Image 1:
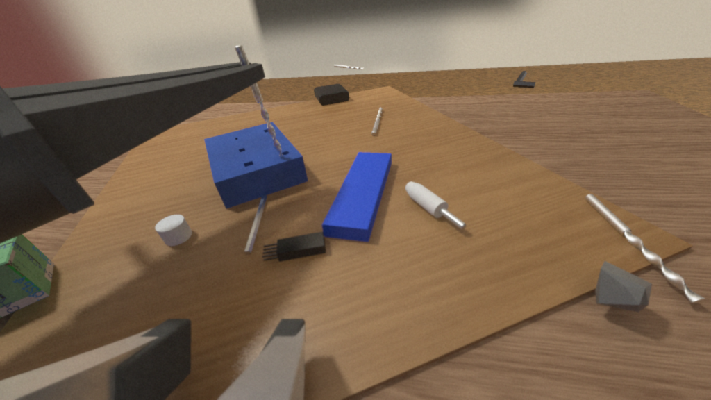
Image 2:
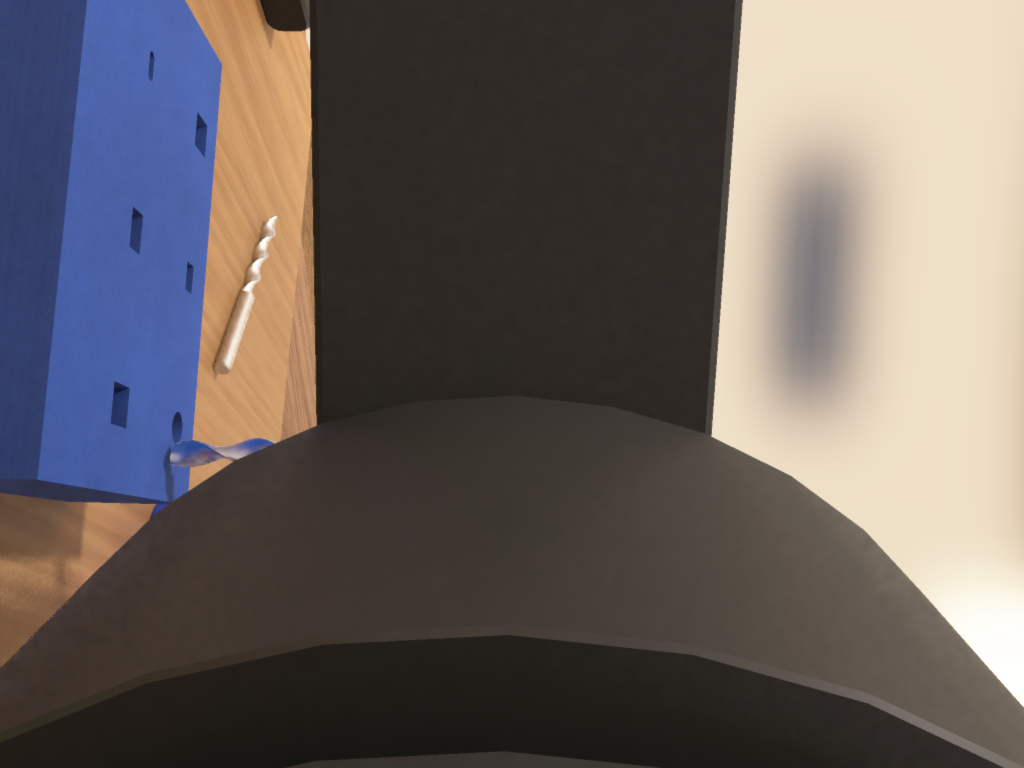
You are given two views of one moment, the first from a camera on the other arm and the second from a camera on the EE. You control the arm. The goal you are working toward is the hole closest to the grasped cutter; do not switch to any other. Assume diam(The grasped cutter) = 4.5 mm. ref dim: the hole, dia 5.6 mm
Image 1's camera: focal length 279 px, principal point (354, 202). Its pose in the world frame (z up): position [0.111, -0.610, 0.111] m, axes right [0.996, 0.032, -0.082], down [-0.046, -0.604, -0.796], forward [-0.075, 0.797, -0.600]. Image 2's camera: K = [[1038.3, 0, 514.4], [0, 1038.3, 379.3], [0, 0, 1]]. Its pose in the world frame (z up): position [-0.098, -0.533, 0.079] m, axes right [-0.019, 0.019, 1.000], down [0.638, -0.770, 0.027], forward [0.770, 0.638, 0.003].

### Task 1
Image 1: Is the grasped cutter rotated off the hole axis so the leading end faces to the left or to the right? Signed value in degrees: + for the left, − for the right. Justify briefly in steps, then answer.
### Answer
Leading end at (281, 155)
50 mm back along its center line: (252, 83)
If it were straight, that would be at (261, 82)
The difference has a component of 8.7 px to the left
At about 1.7 px/mm, that's 8.7 / 1.7 = 5.1 mm
Its back end leans asin(5.1 / 50) = 6° that way, so its leading end points to the right
Final answer: -6
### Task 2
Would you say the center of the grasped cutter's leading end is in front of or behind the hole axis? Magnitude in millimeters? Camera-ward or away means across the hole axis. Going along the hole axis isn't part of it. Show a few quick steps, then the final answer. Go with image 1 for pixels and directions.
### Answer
Image 1: leading end at (281, 155), hole at (285, 153)
Image 2: leading end at (173, 454), hole at (177, 427)
Let g be the gap along the axis, d the offset away from image 1's camera, and s the offset to the right in image 1
s ≈ -3.3 mm
In image 1 it looks -1.3 mm out along the axis: 0.91 g + 0.42 d = -1.3
In image 2 it looks 4.4 mm across the axis (down is positive): -0.96 d + 0.29 s = 4.4
Solving: g = 1.1 mm, d = -5.6 mm
Final answer: 5.6 mm in front
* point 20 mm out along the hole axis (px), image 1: (278, 127)
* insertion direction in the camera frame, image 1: [0.08, 0.80, 0.60]
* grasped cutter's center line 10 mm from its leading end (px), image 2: (231, 452)
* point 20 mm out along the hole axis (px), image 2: (293, 430)
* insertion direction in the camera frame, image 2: [-1.00, -0.03, 0.00]
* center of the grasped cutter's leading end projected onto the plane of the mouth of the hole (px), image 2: (166, 453)
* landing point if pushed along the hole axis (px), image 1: (281, 157)
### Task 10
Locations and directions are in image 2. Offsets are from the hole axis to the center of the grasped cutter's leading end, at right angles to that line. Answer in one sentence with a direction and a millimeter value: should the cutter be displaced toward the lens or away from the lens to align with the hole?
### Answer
It should be displaced 4.7 mm away from the lens.
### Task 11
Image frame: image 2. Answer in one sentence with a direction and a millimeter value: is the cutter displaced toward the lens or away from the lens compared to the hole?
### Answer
It is displaced 4.7 mm toward the lens.
